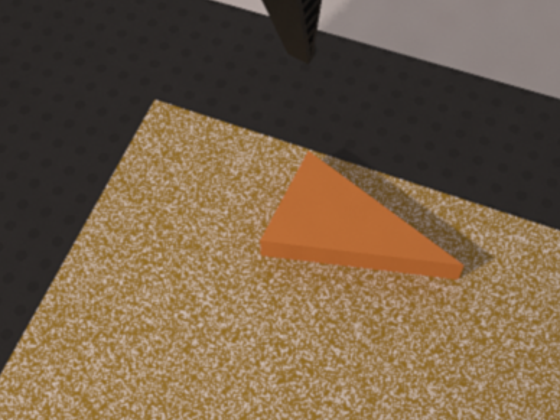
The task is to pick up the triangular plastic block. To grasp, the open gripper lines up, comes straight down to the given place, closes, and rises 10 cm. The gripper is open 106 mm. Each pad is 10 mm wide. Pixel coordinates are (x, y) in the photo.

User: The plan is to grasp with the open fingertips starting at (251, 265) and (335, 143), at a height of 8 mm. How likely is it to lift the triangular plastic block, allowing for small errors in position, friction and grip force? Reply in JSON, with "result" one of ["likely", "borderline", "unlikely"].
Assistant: {"result": "likely"}
